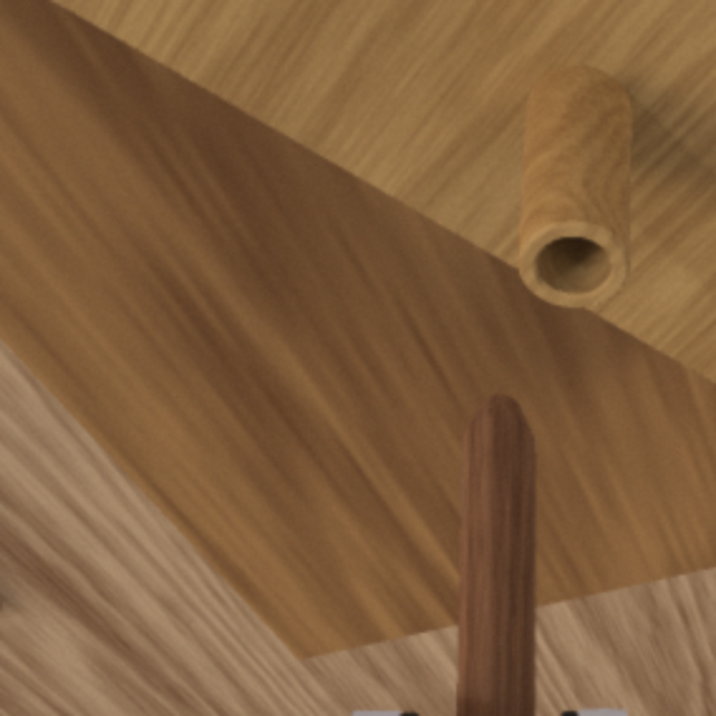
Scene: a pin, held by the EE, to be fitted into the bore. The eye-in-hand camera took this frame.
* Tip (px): (499, 409)
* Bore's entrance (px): (574, 268)
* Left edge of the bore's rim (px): (536, 266)
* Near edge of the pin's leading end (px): (499, 394)
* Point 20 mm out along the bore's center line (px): (569, 423)
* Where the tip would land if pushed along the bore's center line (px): (505, 299)
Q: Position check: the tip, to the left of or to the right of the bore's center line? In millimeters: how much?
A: Left, 6.6 mm
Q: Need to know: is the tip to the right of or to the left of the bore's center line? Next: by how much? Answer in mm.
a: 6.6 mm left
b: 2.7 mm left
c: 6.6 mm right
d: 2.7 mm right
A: a
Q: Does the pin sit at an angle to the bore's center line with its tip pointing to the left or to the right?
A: Left
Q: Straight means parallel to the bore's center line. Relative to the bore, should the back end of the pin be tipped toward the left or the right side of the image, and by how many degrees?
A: Toward the left side, 2 degrees
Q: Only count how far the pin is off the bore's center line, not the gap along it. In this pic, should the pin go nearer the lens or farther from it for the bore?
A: Nearer
